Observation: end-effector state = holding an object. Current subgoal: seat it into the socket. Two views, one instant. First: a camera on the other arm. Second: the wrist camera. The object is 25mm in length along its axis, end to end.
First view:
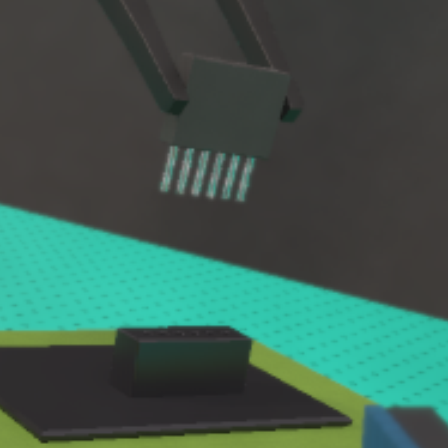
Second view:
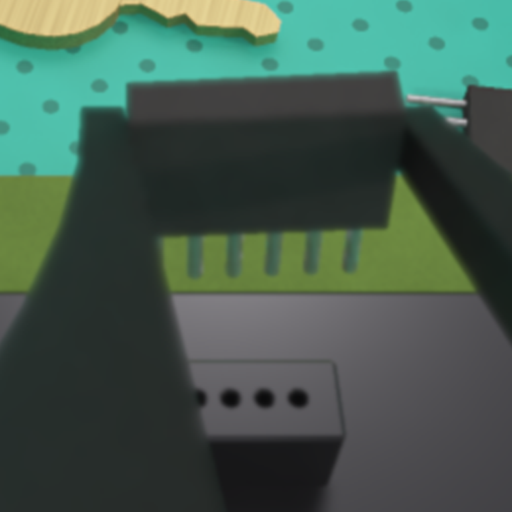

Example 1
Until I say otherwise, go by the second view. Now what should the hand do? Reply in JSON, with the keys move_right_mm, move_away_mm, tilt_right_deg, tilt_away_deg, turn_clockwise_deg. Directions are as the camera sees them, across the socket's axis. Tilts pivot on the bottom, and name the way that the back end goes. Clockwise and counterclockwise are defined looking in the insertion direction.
{"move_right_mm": -1.1, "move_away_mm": 0.4, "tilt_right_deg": 5, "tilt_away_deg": -2, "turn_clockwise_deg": 0}
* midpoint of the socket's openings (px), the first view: (185,332)
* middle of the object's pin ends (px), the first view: (202,195)
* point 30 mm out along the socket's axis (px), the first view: (211,179)
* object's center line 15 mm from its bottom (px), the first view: (222,117)
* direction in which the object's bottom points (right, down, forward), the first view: [-0.21, 0.93, 0.31]
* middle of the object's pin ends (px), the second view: (252,270)
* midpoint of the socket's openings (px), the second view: (213,398)
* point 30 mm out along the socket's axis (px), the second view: (245,245)
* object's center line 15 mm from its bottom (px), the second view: (259,170)
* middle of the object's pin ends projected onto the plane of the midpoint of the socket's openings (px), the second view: (223,404)
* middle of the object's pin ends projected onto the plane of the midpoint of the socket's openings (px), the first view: (179,331)
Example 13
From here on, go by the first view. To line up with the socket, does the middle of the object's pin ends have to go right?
yes
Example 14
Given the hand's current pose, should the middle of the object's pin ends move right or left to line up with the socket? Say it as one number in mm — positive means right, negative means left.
1.1
